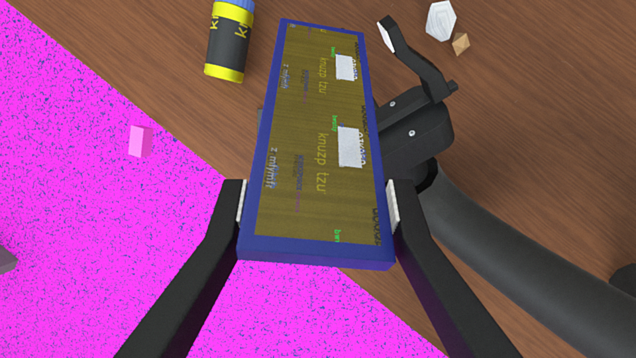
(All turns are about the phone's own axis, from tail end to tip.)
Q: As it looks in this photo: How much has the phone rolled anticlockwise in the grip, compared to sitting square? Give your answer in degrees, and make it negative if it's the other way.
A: -10
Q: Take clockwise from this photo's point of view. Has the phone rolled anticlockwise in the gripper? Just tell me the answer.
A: No
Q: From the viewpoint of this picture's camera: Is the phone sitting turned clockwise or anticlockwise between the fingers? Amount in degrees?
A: Clockwise, 10°
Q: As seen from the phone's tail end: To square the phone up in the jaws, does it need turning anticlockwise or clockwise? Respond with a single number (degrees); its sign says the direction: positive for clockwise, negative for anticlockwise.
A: -10
